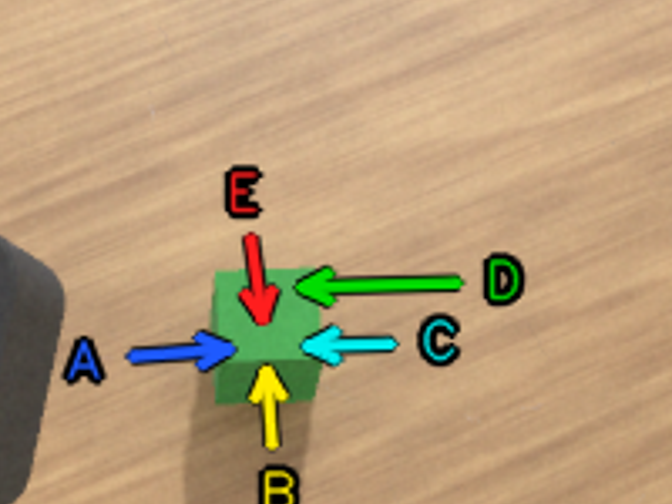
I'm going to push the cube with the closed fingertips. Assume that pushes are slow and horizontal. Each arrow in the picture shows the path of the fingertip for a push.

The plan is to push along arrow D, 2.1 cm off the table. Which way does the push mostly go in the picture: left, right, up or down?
left

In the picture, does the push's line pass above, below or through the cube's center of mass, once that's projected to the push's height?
Above it

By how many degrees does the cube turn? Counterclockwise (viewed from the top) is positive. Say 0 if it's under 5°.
25
